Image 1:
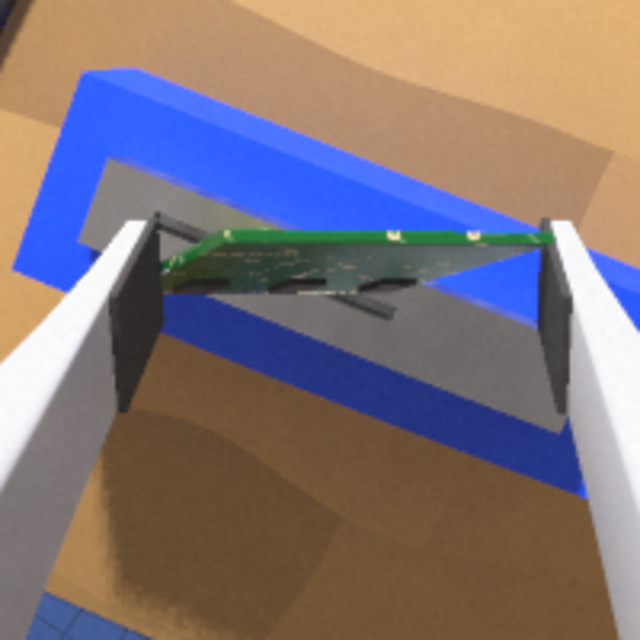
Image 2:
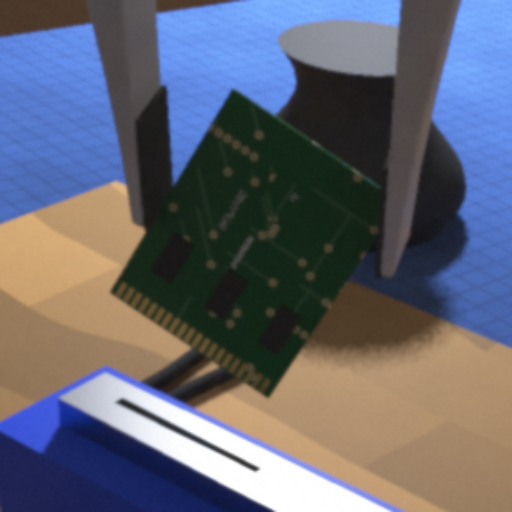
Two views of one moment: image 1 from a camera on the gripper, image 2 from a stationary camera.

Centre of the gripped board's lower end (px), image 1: (257, 289)
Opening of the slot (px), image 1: (272, 267)
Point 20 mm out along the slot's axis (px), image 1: (257, 287)
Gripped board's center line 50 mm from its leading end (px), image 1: (386, 241)
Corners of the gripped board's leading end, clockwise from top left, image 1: (121, 283), (384, 283), (384, 293), (121, 294)
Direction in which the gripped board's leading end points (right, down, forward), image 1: [-0.40, 0.19, 0.90]
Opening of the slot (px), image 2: (186, 434)
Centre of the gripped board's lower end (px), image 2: (189, 345)
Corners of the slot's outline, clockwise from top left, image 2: (114, 402), (122, 397), (263, 468), (255, 473)
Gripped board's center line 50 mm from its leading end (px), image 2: (308, 159)
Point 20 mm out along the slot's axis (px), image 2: (187, 361)
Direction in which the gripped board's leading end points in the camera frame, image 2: [-0.55, 0.78, 0.29]
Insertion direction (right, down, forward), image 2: [-0.10, 0.84, 0.53]
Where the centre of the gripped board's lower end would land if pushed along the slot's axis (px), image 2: (189, 433)
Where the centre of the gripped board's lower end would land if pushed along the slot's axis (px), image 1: (275, 264)
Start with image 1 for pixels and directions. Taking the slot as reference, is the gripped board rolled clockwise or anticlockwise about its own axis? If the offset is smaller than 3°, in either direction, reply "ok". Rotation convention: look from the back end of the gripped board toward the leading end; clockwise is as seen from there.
Anticlockwise
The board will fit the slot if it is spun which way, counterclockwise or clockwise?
clockwise
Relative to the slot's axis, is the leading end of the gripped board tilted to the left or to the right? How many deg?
Left, 25.0°
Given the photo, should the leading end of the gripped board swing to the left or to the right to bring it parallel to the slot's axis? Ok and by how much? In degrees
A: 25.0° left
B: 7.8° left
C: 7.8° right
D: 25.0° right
D
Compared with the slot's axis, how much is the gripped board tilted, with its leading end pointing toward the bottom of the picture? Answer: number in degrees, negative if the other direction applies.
15.4
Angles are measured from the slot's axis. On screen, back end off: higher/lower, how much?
Higher, 15.4°
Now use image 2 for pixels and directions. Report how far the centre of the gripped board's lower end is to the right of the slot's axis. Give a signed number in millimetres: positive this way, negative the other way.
1
